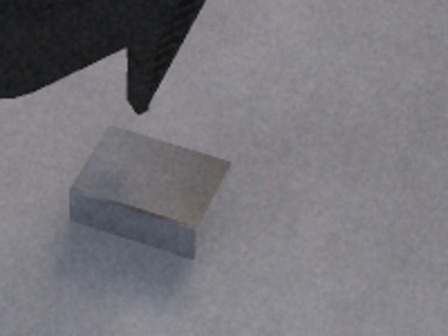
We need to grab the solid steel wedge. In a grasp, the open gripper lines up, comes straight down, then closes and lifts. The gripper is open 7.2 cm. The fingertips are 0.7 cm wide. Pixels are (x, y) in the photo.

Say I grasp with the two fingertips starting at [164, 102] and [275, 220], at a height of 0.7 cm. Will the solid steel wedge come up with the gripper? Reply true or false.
false
